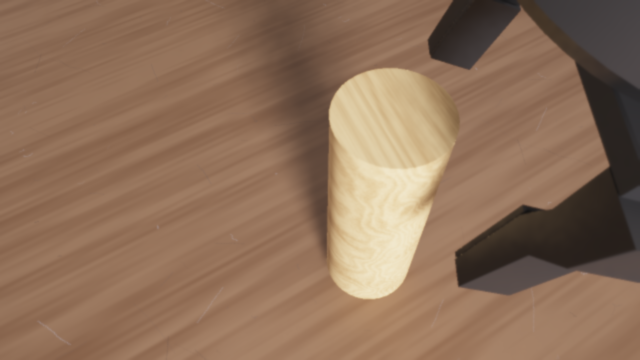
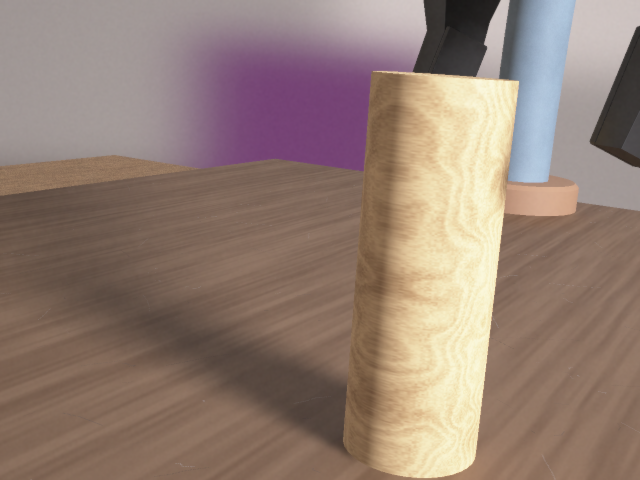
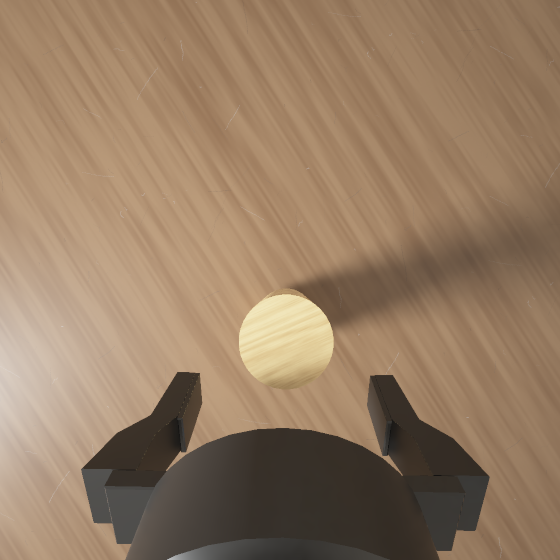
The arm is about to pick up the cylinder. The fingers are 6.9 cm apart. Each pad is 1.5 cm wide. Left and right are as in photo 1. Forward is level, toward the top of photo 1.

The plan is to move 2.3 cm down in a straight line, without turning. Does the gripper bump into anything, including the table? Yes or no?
No
